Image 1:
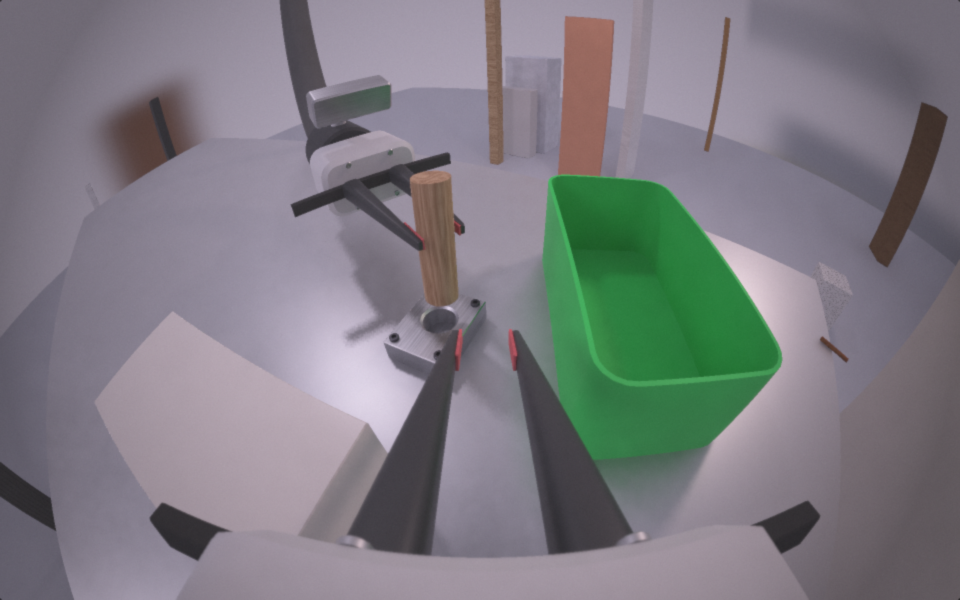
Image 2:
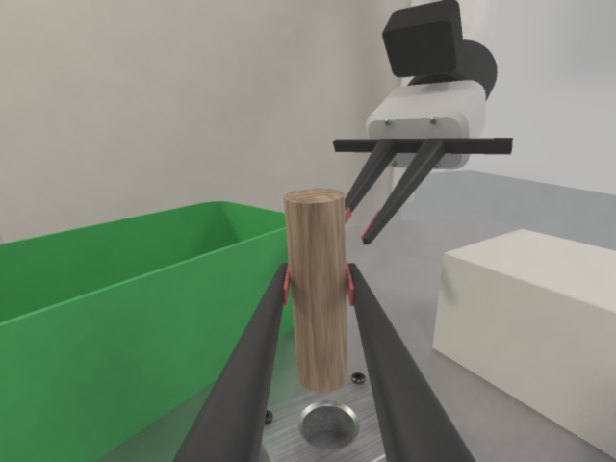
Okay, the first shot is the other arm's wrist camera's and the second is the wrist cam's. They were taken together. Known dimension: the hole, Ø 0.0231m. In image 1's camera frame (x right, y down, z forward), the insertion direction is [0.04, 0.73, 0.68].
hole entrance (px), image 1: [439, 319]
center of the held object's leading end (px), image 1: [441, 295]
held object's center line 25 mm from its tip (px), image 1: [438, 261]
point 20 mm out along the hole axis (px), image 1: [435, 296]
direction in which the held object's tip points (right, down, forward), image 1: [0.02, 0.78, 0.63]
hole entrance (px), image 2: [328, 423]
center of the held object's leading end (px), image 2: [322, 373]
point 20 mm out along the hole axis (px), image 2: [329, 384]
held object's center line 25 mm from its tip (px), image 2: [320, 322]
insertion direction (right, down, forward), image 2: [0.00, 0.95, 0.30]
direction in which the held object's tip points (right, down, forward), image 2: [0.05, 0.94, 0.34]
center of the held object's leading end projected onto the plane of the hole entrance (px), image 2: [322, 416]
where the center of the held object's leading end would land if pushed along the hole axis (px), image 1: [445, 320]

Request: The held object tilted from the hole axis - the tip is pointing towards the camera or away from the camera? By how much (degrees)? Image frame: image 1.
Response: 4° towards

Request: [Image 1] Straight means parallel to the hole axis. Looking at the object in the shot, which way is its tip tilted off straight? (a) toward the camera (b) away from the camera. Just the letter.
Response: a

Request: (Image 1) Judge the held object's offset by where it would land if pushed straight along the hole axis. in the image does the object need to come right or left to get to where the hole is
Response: left

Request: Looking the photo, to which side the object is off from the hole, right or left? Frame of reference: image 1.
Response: Right

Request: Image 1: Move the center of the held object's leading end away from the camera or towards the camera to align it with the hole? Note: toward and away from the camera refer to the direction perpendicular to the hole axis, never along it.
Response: away

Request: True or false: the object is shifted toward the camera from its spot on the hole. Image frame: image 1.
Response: True

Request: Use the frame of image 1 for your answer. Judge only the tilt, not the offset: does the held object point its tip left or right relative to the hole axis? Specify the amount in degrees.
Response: 2° left
